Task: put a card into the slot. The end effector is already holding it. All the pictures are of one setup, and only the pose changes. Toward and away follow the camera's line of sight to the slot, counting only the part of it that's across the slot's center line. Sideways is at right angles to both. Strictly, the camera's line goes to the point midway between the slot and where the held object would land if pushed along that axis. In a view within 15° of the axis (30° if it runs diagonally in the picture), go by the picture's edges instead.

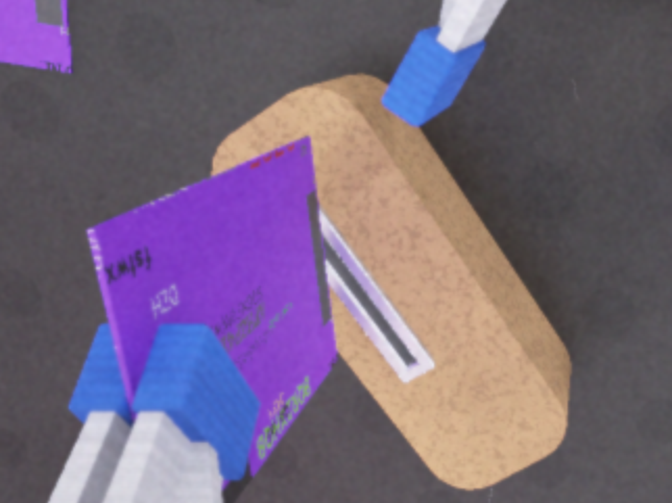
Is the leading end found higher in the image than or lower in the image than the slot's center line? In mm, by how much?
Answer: 5.9 mm higher
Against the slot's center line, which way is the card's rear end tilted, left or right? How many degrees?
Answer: 1 degree right
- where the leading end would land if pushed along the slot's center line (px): x=326, y=250

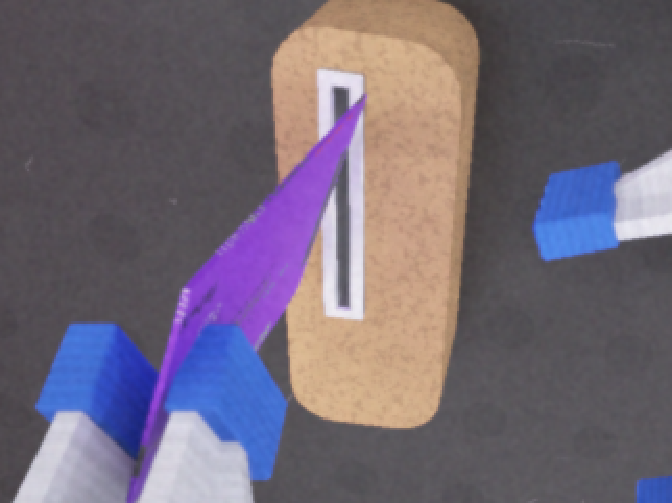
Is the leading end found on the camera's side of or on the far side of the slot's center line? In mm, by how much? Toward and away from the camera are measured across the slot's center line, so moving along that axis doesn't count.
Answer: 1.9 mm to the camera's side
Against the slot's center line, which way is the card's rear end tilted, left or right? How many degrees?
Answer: 3 degrees left
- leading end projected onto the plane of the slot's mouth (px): x=331, y=193

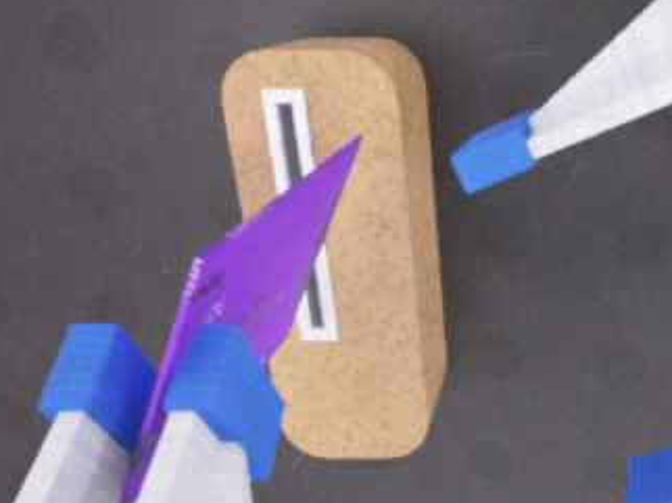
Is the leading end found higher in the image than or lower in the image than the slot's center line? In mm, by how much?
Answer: 1.2 mm lower
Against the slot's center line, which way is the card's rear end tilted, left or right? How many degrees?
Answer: 0 degrees
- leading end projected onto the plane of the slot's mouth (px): x=333, y=228

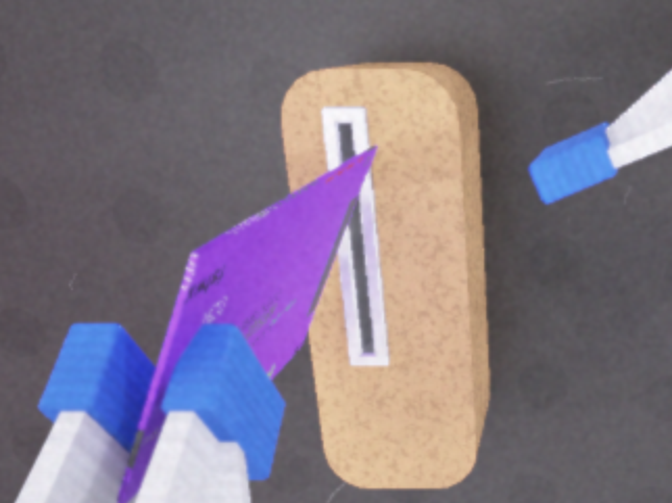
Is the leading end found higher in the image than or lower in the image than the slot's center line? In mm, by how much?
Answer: 0.4 mm lower
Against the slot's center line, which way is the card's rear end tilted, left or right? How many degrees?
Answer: 2 degrees left
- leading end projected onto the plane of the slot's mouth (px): x=340, y=246

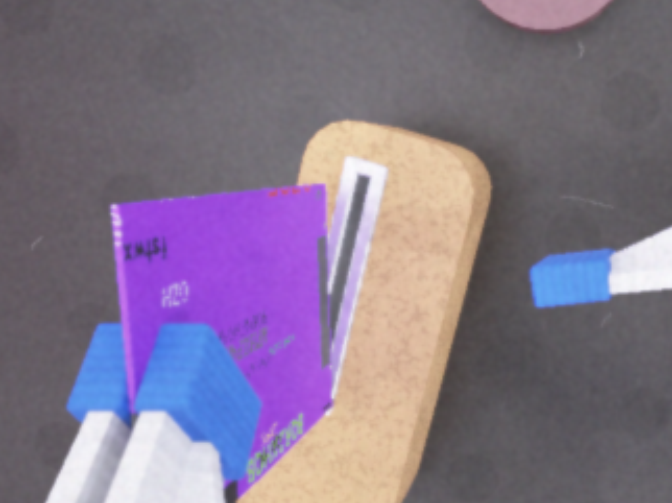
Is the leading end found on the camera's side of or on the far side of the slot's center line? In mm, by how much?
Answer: 2.7 mm to the far side
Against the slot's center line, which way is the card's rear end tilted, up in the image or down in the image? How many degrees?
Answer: 0 degrees
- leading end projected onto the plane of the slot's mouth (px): x=328, y=298

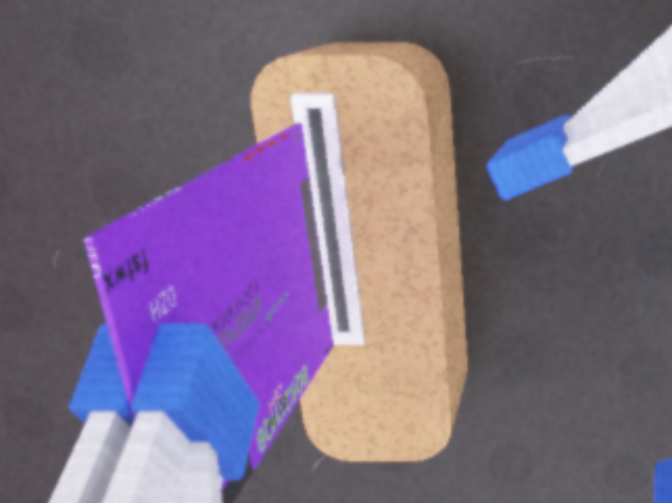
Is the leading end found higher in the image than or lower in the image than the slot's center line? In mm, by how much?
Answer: 0.0 mm
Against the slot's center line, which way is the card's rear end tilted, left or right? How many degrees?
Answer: 0 degrees
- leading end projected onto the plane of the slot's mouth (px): x=329, y=228

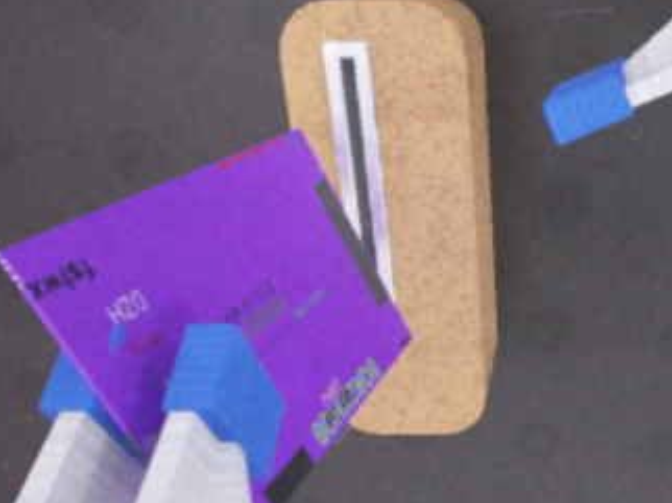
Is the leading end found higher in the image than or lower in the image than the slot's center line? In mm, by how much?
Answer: 11.0 mm lower
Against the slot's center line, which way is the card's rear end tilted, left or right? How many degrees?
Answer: 8 degrees left
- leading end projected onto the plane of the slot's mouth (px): x=363, y=232
